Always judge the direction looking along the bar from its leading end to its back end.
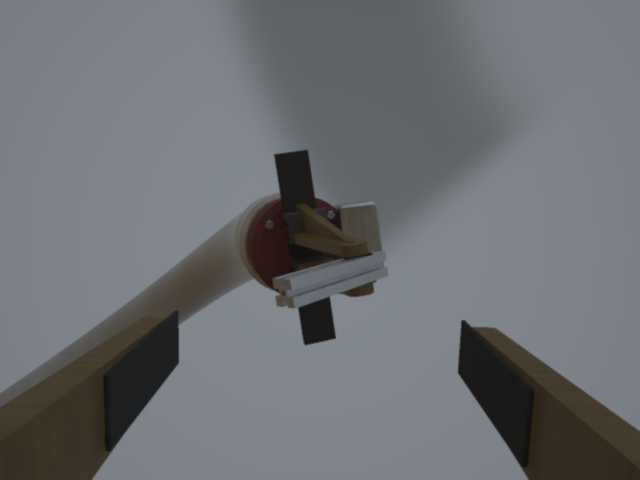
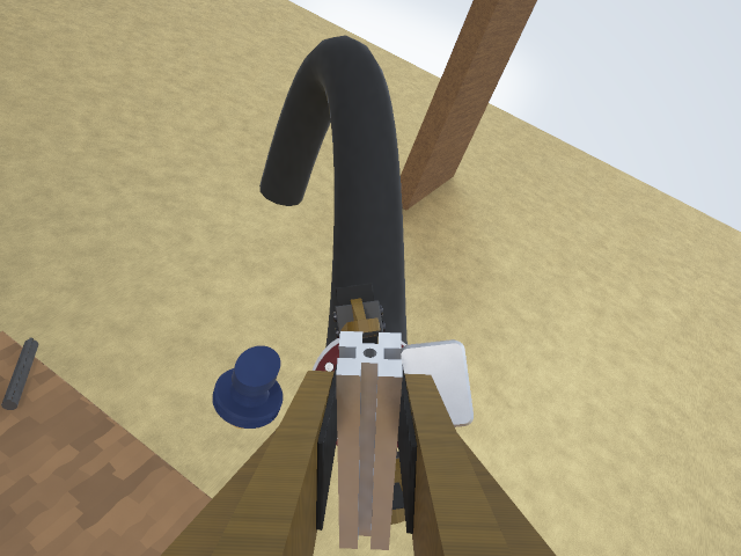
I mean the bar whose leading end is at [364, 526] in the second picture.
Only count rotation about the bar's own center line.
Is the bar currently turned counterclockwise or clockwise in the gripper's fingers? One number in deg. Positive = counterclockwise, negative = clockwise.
0
